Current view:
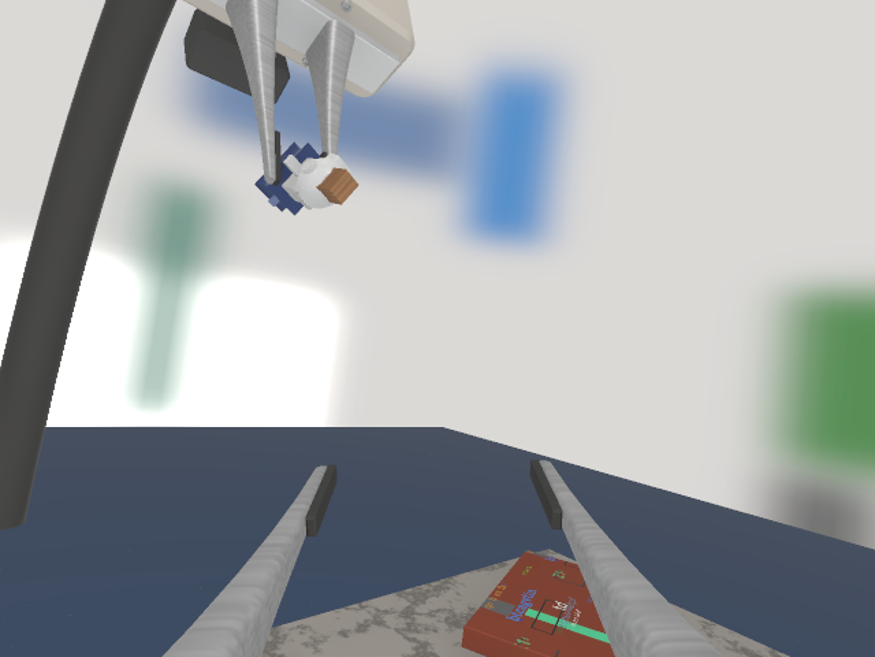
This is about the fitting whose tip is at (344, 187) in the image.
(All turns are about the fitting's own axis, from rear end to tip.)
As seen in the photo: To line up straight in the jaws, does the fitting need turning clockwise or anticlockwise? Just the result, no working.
Anticlockwise

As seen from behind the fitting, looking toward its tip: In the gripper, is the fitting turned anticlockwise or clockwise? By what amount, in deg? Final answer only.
Anticlockwise, 27 degrees

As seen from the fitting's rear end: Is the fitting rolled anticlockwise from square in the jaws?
Yes

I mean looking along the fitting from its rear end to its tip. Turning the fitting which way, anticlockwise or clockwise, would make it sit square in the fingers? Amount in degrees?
Clockwise, 27 degrees
